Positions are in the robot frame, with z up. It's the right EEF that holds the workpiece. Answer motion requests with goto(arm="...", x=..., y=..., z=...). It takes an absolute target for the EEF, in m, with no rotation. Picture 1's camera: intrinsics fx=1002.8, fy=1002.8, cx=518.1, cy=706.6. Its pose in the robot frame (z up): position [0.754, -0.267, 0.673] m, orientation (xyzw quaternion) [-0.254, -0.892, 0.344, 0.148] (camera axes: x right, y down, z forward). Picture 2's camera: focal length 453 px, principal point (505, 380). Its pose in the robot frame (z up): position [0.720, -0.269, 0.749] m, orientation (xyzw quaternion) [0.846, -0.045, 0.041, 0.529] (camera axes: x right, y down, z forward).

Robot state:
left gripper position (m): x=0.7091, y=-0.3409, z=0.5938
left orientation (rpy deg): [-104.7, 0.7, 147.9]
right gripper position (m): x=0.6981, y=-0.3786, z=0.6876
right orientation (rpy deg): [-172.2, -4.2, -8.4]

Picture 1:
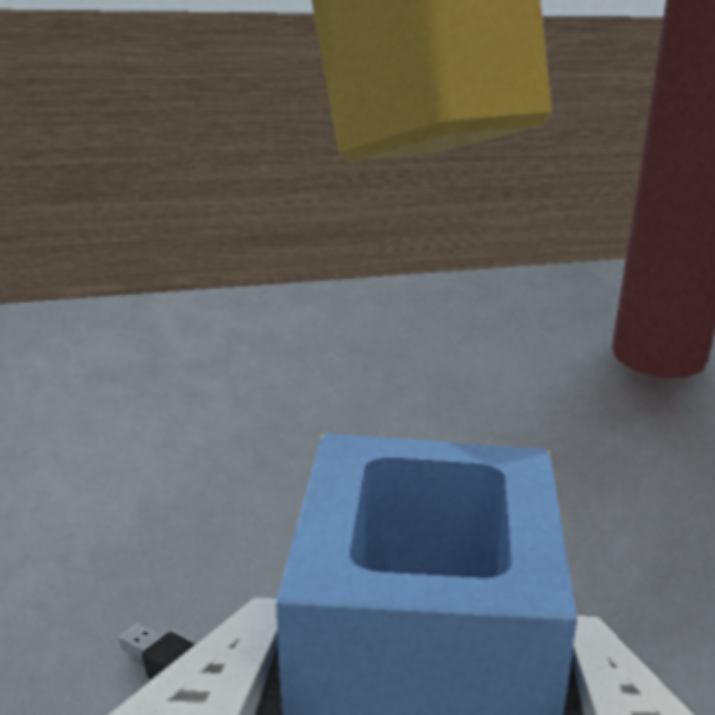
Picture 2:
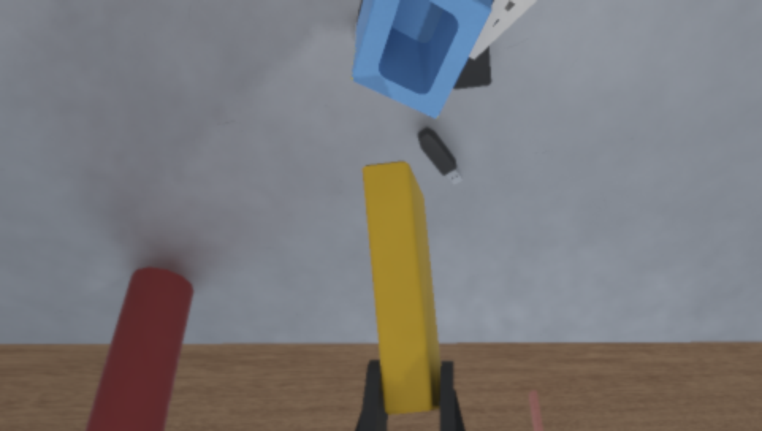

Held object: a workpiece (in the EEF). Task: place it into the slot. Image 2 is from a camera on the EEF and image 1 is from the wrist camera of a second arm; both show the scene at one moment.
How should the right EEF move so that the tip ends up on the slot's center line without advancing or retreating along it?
goto(arm="right", x=0.7064, y=-0.3635, z=0.6900)

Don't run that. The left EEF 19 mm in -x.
goto(arm="left", x=0.6901, y=-0.3409, z=0.5938)
